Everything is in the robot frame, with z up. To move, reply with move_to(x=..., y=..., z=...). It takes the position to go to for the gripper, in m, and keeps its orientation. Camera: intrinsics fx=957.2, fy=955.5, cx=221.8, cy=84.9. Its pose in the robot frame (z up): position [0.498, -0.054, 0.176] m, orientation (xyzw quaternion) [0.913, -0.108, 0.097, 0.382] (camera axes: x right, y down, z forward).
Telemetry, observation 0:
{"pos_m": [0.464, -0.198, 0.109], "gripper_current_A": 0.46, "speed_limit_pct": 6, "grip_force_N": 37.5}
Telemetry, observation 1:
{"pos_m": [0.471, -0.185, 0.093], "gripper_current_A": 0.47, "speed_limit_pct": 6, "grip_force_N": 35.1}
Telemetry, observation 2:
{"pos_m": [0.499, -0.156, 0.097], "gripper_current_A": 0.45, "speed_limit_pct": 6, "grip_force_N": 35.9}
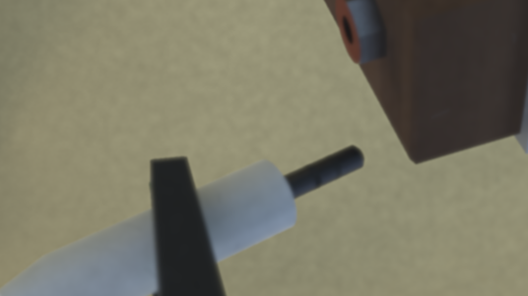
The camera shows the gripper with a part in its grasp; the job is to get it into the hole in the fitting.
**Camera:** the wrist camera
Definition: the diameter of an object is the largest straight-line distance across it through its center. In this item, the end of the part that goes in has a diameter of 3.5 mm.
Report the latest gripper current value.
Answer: 0.45 A
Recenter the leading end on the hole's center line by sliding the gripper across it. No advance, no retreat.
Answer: move_to(x=0.499, y=-0.143, z=0.085)
